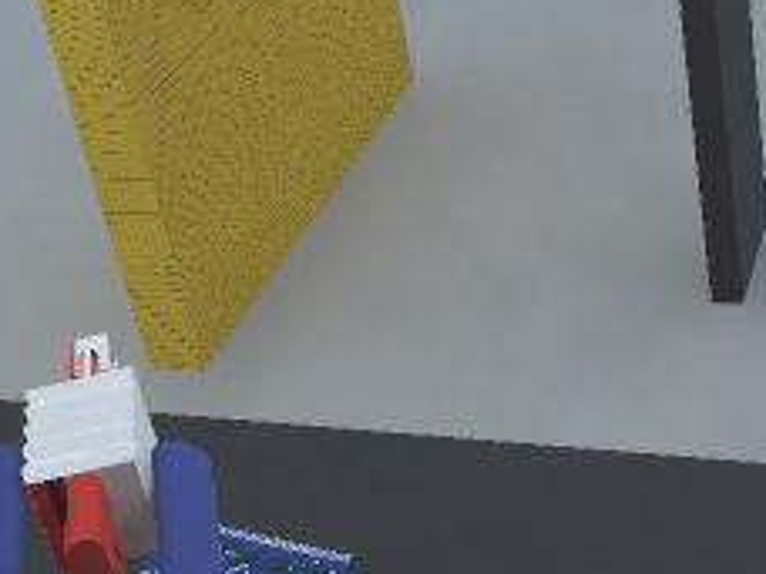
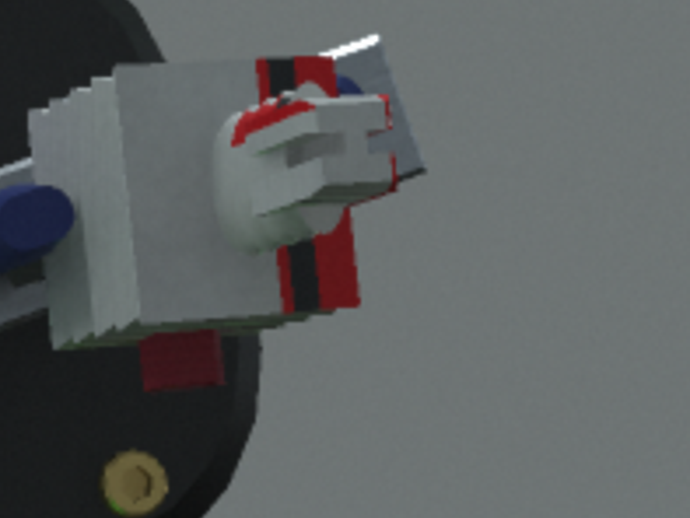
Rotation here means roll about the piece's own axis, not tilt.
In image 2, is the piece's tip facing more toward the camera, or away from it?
Toward
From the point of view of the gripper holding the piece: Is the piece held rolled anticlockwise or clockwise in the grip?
Anticlockwise
